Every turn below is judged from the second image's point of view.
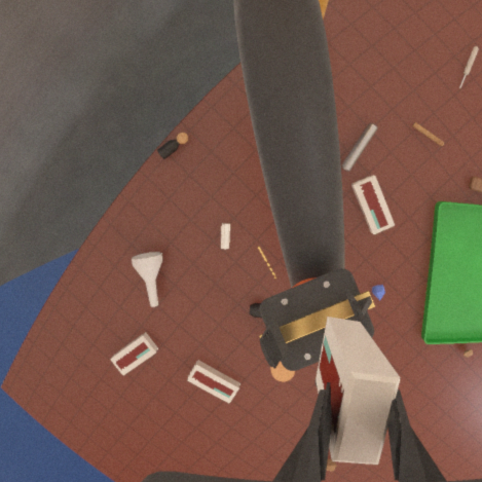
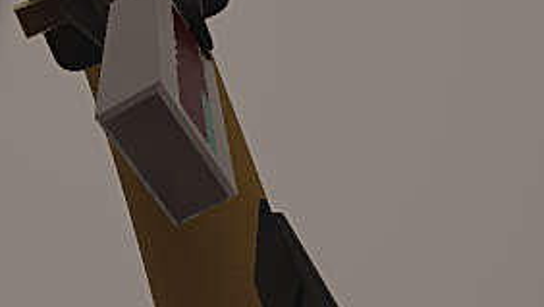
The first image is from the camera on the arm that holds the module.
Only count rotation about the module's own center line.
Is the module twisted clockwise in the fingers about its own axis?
no
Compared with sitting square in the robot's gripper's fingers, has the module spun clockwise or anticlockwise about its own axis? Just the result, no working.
anticlockwise
